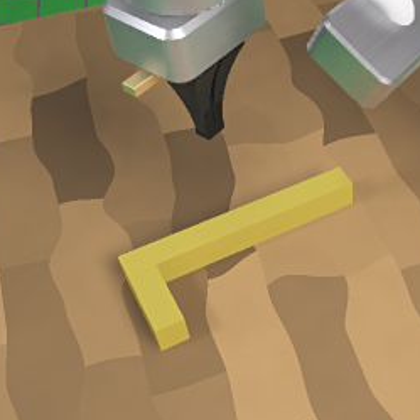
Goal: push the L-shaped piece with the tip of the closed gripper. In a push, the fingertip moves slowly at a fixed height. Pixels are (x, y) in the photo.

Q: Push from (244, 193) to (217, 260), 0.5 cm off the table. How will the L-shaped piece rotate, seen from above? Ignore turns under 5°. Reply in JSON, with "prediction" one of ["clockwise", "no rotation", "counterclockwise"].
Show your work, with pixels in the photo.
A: In the photo, it goes mostly down.
The center of mass is at (223, 245). Projected to the push's height, it's at (224, 250).
The push's line passes through the center of mass.
Pushing down, through the center of mass, slides it with almost no turn.
Answer: {"prediction": "no rotation"}
